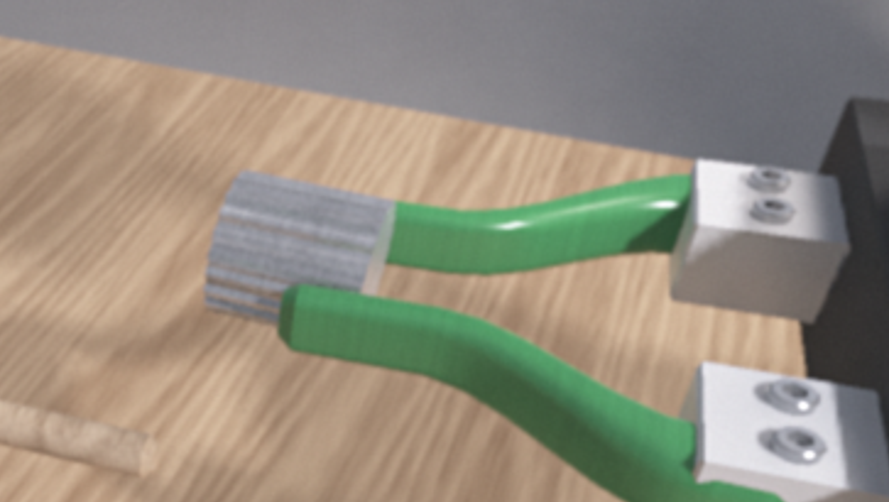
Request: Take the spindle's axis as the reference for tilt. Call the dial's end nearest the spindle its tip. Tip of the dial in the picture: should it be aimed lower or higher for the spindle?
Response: lower
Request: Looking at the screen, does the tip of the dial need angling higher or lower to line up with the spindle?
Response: Lower
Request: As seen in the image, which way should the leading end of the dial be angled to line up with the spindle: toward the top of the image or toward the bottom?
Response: bottom
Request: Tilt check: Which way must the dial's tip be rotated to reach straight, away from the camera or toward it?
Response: The tip must be rotated 2° toward the camera.
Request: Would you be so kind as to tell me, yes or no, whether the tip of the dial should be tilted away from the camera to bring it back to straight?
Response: No
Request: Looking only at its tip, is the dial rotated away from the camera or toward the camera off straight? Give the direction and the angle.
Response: Away from the camera, 2°
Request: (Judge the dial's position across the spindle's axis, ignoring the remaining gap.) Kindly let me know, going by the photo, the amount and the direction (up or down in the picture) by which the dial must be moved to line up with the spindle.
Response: Down, 29 mm
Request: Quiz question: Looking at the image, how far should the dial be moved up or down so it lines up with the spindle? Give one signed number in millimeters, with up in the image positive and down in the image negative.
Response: -29 mm
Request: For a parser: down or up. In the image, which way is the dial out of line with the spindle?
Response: up
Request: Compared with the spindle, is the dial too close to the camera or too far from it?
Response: Too far
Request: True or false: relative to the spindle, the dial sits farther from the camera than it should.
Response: True
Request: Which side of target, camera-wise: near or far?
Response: Far.
